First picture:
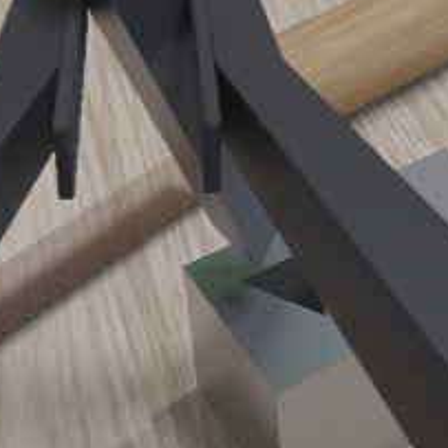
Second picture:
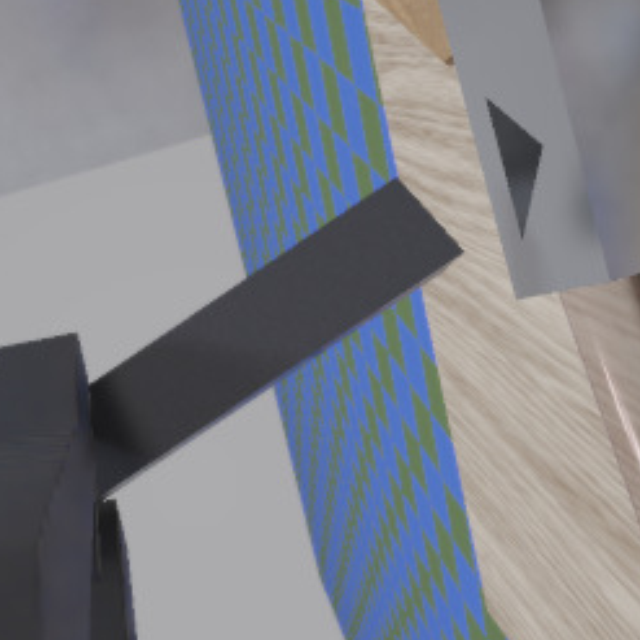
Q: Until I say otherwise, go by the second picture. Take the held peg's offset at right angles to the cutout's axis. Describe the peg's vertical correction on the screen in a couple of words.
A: Move it up
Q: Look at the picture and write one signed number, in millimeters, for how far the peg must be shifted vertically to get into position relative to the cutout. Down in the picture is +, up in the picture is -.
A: -4.8 mm
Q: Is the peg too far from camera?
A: Yes
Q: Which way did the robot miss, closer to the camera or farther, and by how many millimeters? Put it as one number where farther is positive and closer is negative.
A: +4.3 mm
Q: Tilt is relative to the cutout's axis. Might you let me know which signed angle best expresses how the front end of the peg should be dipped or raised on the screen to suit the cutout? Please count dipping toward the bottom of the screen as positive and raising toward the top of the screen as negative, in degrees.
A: +18°
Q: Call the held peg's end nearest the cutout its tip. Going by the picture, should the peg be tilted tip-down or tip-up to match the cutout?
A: tip-down
